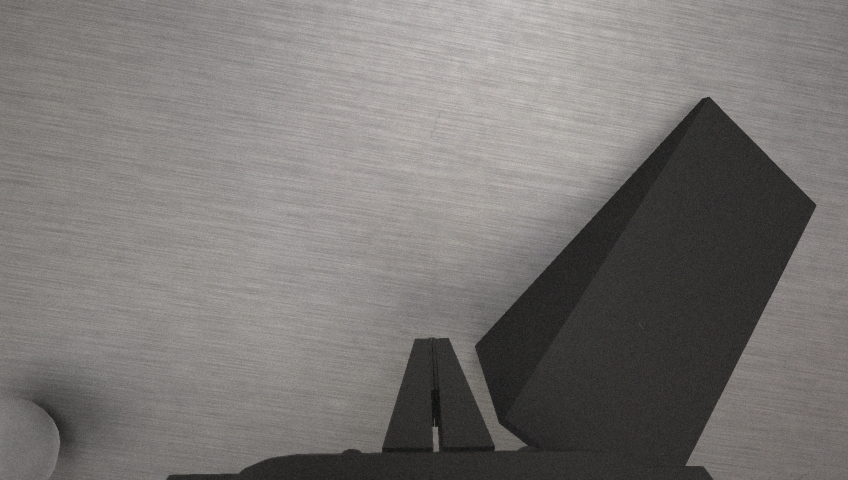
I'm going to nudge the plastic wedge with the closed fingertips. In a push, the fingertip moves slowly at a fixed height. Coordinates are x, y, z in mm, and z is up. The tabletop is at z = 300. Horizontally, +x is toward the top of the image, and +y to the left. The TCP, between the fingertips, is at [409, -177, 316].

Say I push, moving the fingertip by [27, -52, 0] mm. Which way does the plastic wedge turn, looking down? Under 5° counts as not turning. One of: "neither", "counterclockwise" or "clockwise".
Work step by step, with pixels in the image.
The push goes from [431, 354] to [597, 272].
In the image, it goes mostly right.
The center of mass is at [625, 327].
The push's line passes above the center of mass.
Pushing right, above the center of mass, turns it clockwise.
Answer: clockwise
